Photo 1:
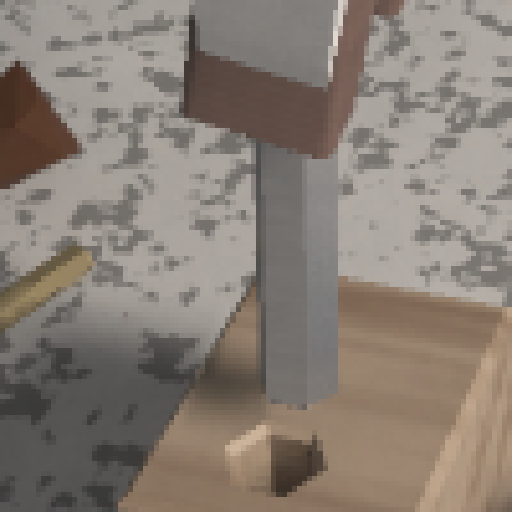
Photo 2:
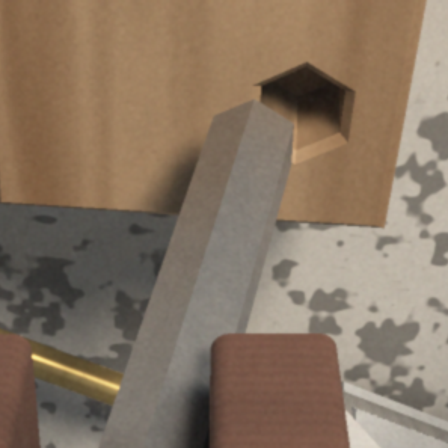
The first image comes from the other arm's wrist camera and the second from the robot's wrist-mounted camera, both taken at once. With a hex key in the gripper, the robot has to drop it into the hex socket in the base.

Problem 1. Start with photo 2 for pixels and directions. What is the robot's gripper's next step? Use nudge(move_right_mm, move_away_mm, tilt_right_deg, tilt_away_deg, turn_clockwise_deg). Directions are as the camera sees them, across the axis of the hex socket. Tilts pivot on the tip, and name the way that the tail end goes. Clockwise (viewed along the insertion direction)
nudge(4.2, 1.6, 8, 1, 3)
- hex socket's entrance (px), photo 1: [274, 458]
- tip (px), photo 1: [298, 389]
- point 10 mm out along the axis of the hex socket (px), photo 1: [267, 384]
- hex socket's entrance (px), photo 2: [300, 114]
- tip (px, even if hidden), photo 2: [253, 136]
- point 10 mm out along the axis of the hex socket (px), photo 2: [298, 179]
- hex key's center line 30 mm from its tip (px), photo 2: [185, 358]
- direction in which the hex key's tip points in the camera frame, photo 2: [0.23, -0.75, 0.61]
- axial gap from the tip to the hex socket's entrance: 6 mm
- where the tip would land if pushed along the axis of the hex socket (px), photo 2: [256, 99]
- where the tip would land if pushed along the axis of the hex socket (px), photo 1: [302, 433]
